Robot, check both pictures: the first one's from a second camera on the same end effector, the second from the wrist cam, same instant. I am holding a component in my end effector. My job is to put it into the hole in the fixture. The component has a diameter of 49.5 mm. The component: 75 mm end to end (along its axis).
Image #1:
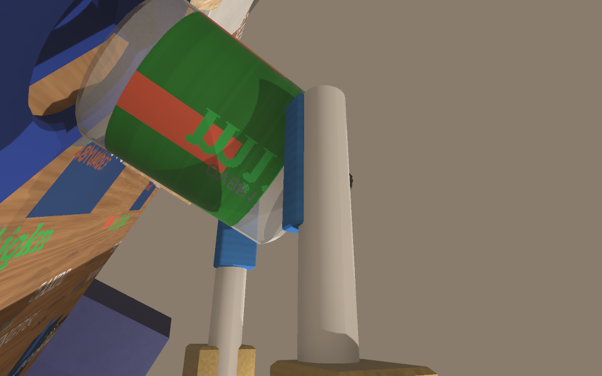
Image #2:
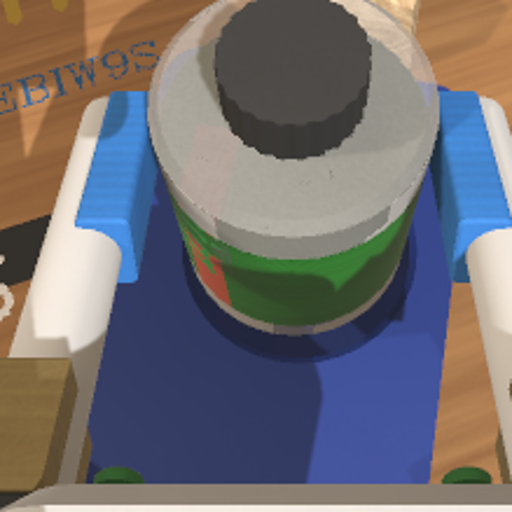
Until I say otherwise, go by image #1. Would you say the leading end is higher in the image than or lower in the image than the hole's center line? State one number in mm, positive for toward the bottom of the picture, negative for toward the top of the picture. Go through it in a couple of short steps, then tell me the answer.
Leading end at (130, 65), hole at (106, 53)
Gap along the axis ≈ 7.3 mm
Pushed straight in, it lands at (107, 49)
Its miss has a component of 4.0 px toward the top of the picture
Scale that way ≈ 3.43 px/mm
Offset = 4.0 / 3.43 = 1.2 mm
=> -1.2
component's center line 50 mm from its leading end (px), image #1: (269, 161)
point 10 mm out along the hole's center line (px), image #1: (137, 74)
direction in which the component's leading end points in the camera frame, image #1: [-0.80, -0.55, -0.24]
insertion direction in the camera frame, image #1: [-0.80, -0.55, -0.24]
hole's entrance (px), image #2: (299, 245)
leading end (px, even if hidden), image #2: (295, 231)
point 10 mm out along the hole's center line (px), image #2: (299, 230)
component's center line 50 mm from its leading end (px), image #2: (294, 131)
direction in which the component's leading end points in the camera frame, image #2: [0.01, 0.46, 0.89]
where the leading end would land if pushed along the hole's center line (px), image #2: (295, 242)
